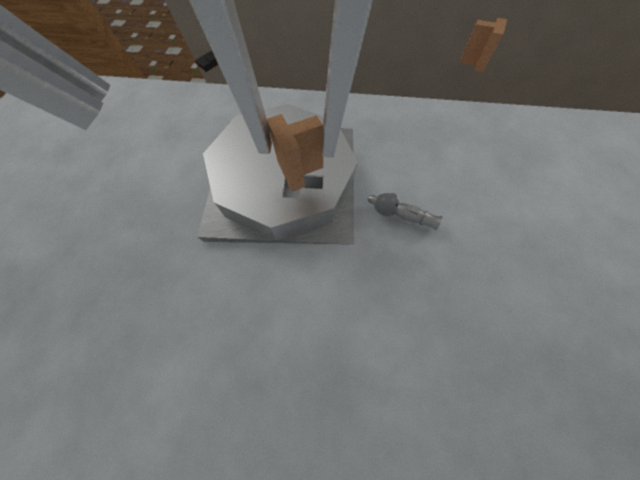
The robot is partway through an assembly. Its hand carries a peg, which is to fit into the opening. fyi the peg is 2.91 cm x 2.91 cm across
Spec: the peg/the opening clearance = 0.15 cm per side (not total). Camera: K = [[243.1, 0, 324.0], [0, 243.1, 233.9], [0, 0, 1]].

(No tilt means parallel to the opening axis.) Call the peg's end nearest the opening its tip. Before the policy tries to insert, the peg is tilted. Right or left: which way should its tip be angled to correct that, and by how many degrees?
Left, 2 degrees

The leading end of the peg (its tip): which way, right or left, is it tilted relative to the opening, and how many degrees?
Right, 2°

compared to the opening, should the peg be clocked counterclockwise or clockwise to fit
clockwise

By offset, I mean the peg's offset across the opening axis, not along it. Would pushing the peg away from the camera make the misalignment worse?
No

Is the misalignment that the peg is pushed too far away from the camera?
No
